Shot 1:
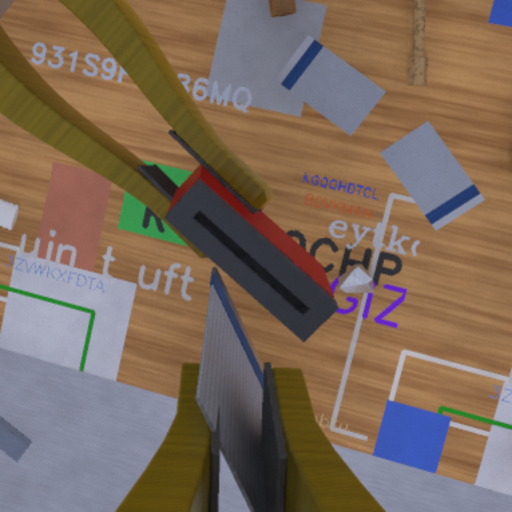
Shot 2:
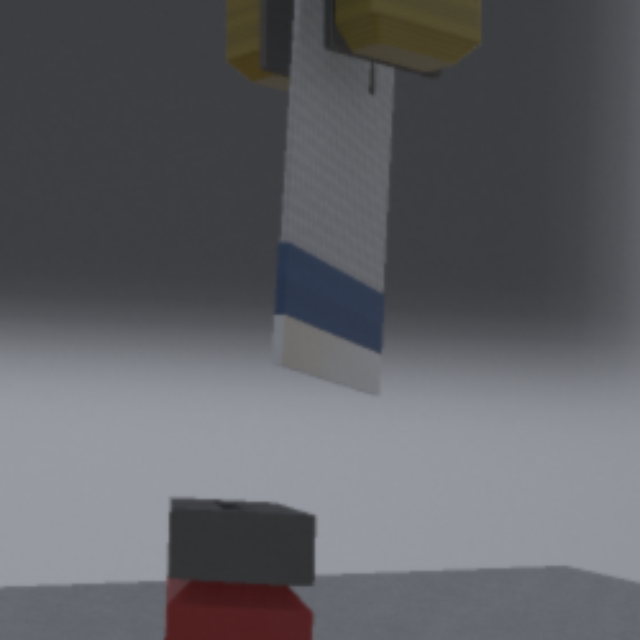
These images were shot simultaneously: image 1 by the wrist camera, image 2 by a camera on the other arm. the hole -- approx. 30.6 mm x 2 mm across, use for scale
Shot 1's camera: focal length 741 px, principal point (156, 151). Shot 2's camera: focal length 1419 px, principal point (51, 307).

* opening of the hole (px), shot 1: (251, 263)
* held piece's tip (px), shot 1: (245, 333)
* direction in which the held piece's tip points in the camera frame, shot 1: [0.12, -0.17, 0.98]
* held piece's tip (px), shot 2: (330, 381)
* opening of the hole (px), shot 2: (231, 504)
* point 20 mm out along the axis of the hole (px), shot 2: (239, 271)
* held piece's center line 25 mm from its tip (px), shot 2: (345, 109)
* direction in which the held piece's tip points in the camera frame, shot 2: [-0.08, 0.99, -0.12]
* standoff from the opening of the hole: 11.3 mm
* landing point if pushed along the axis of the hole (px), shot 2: (327, 508)
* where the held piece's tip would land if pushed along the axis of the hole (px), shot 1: (245, 312)

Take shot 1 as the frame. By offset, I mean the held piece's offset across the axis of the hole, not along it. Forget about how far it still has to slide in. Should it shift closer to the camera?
Yes

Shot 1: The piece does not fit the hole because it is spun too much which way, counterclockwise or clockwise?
clockwise

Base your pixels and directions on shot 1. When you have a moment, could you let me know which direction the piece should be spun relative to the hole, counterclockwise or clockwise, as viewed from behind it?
Counterclockwise

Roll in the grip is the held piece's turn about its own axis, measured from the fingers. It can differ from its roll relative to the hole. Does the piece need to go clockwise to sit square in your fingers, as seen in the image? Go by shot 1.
Yes

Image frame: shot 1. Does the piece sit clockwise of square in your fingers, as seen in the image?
No

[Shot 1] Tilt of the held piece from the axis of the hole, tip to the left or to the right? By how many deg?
right, 0.6°

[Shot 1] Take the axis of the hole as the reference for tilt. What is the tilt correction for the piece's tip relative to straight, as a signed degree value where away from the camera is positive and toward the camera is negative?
+1.5°

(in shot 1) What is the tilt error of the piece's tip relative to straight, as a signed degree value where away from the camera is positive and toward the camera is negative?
-1.5°

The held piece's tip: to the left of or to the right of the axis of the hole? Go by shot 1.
left

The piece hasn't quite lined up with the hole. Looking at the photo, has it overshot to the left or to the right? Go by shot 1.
It has overshot to the left.
